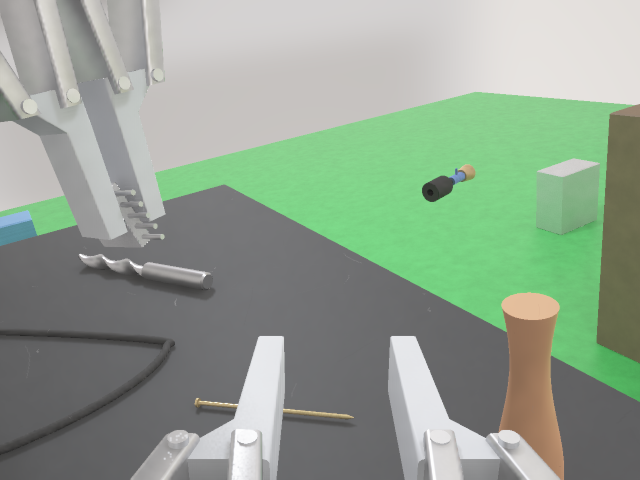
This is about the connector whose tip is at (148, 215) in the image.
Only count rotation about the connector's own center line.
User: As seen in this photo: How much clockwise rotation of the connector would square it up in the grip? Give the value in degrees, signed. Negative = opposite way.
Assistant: 16

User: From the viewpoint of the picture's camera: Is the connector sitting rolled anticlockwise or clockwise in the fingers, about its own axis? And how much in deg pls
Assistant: anticlockwise, 16°
